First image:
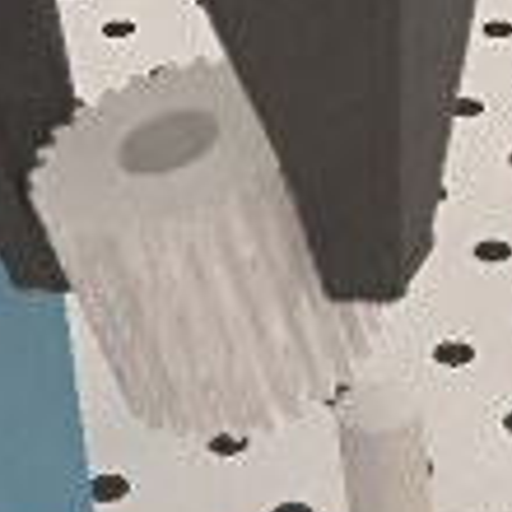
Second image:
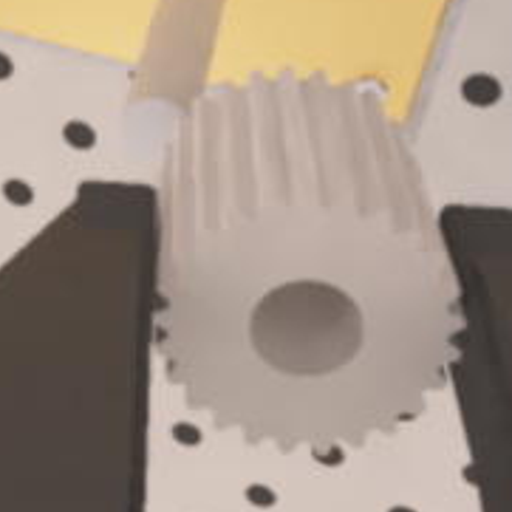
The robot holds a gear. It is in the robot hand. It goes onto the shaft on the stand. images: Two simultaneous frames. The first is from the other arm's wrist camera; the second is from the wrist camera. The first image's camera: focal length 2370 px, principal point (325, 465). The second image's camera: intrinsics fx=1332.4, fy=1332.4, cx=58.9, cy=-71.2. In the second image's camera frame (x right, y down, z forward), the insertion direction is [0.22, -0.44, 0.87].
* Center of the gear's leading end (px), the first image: (250, 347)
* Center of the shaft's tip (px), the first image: (377, 405)
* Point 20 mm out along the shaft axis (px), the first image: (353, 197)
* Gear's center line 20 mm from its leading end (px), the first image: (174, 158)
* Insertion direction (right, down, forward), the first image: [0.11, 0.79, 0.61]
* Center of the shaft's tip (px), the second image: (156, 130)
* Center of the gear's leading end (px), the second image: (285, 182)
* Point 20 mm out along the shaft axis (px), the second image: (116, 275)
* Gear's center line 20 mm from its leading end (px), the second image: (304, 316)
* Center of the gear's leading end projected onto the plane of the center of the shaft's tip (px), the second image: (287, 167)
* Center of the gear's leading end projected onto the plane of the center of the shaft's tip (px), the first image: (253, 369)

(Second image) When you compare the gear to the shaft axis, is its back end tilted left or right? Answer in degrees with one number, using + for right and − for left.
7

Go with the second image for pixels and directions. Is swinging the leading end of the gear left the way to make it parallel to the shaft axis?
No

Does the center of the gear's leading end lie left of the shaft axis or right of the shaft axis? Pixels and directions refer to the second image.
Right

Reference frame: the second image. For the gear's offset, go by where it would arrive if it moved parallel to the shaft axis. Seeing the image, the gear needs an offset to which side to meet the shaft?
The left

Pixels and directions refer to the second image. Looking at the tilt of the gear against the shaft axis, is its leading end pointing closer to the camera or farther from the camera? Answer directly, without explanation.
Farther

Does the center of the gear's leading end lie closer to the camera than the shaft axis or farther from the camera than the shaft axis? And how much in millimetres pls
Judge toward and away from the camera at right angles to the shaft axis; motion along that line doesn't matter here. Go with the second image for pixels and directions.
Farther, 1 mm

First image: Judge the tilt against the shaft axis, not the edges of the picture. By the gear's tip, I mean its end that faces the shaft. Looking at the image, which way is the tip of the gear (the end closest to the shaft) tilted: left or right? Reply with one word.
right

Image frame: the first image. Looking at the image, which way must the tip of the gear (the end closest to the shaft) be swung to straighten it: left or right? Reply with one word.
left
